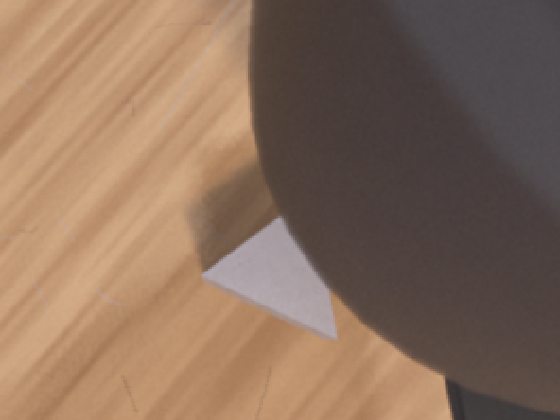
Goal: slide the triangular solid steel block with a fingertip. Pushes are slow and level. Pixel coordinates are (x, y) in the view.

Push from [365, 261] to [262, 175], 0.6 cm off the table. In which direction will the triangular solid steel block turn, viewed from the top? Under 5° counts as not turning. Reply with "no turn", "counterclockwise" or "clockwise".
counterclockwise
